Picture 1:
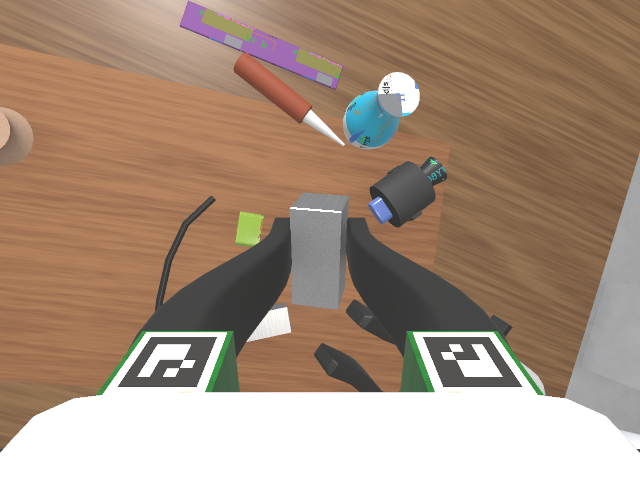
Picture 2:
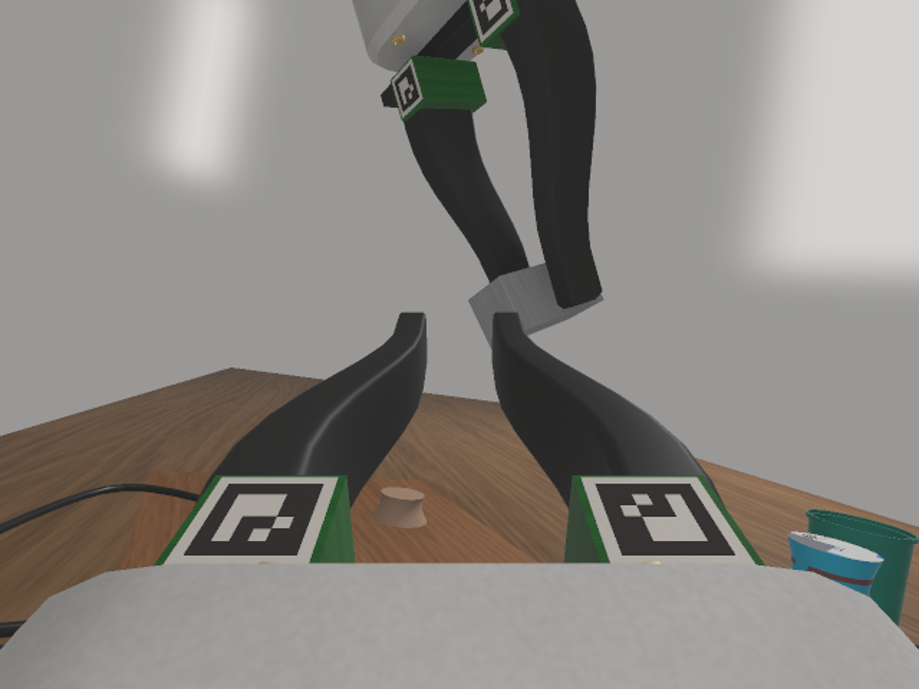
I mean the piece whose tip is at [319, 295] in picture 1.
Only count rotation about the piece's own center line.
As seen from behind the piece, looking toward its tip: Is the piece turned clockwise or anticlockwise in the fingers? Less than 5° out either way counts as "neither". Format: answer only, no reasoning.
clockwise
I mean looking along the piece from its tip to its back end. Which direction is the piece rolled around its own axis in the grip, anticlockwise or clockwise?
anticlockwise
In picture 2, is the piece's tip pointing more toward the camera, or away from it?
toward
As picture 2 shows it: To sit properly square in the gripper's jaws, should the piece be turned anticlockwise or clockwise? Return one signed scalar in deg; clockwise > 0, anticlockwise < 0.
12
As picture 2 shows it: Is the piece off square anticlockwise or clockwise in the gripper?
anticlockwise
